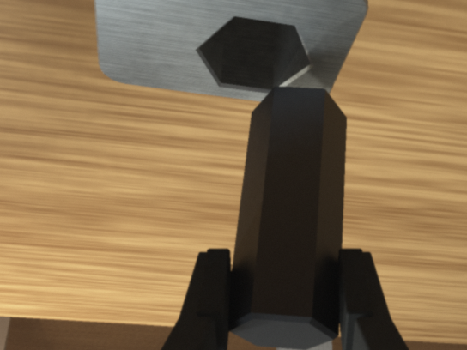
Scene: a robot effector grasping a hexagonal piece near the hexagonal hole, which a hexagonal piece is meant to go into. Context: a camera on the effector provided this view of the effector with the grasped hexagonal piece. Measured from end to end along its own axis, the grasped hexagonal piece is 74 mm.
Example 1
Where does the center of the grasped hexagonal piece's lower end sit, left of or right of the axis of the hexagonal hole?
Right

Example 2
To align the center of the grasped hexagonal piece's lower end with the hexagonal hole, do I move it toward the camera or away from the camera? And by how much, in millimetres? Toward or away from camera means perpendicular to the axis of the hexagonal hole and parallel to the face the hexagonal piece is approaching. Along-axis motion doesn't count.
Toward, 12 mm

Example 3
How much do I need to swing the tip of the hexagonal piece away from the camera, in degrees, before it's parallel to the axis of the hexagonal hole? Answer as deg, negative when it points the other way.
-1.4

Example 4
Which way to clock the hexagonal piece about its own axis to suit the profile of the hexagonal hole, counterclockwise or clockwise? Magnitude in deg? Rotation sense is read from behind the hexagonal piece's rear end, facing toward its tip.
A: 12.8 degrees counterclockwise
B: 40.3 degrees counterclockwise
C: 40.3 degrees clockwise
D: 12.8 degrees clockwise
D

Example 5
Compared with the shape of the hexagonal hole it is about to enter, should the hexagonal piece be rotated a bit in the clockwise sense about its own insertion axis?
Yes

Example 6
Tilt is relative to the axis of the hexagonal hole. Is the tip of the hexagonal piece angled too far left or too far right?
Too far right
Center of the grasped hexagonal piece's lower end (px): (299, 111)
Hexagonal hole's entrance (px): (255, 58)
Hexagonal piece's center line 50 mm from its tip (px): (287, 252)
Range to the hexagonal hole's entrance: 19.9 cm
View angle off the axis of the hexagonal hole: 49.2 degrees
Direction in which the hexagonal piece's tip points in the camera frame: [0.09, -0.89, 0.45]
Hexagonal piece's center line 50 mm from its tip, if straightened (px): (301, 255)
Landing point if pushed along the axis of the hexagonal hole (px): (298, 82)
